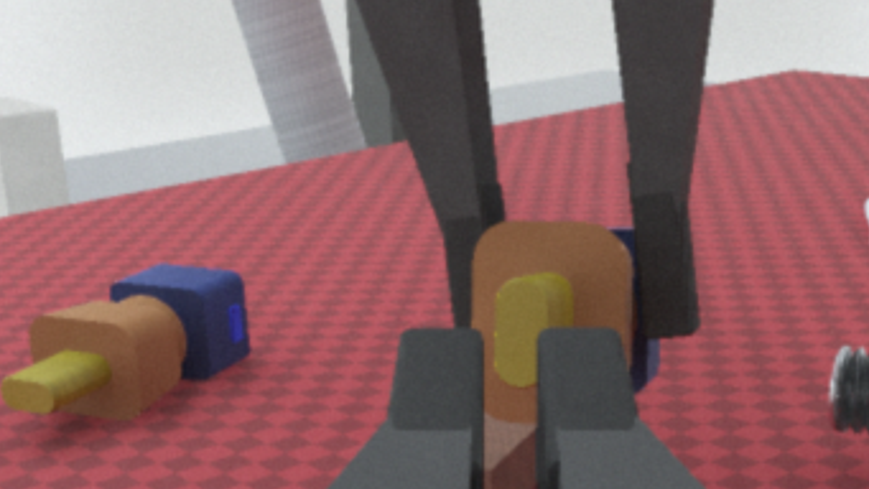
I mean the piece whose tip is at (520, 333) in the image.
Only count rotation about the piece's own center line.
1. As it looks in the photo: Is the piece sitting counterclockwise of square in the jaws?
No

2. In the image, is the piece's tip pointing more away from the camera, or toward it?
Toward
